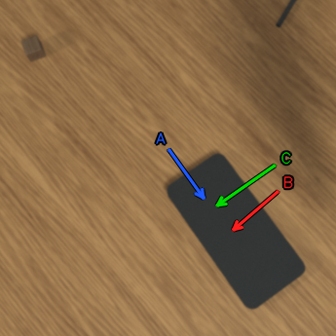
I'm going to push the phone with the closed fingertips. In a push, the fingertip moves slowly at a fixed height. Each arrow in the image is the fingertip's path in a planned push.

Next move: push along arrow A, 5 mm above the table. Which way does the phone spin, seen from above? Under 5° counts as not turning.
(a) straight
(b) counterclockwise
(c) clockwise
a
